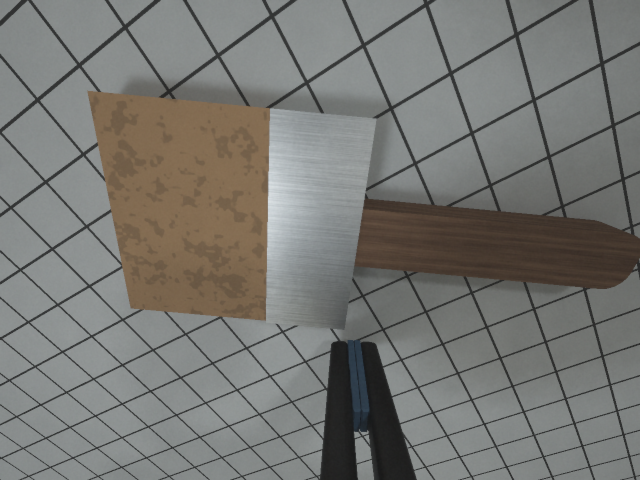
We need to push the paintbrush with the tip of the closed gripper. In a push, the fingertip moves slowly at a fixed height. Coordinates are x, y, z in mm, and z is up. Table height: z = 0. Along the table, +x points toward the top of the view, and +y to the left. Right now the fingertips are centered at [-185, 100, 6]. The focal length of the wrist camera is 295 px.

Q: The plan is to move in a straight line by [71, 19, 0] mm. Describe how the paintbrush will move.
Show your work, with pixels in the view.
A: The push goes from [353, 349] to [294, 149].
In the view, it goes mostly up.
The center of mass is at [318, 228].
The push's line passes through the center of mass.
Pushing up, through the center of mass, slides it with almost no turn.
Answer: It slides along with almost no turn.

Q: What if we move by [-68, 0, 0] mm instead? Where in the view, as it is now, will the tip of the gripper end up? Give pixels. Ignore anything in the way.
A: [346, 463]

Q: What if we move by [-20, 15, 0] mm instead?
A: [312, 387]
